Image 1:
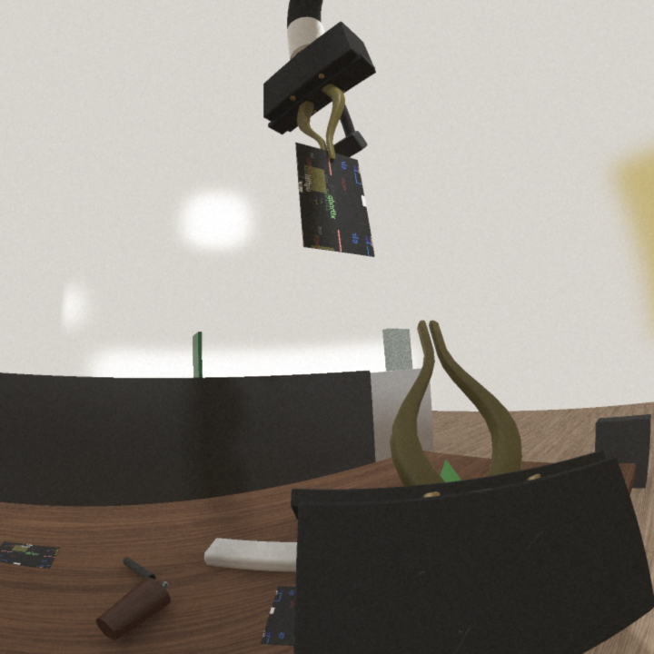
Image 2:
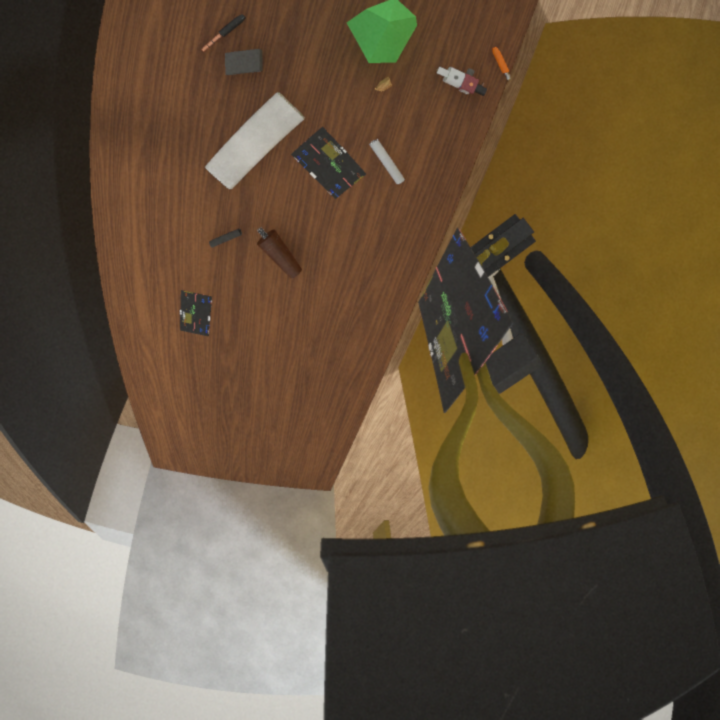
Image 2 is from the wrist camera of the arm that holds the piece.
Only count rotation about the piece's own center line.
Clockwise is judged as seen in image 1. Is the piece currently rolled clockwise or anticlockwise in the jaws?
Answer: anticlockwise
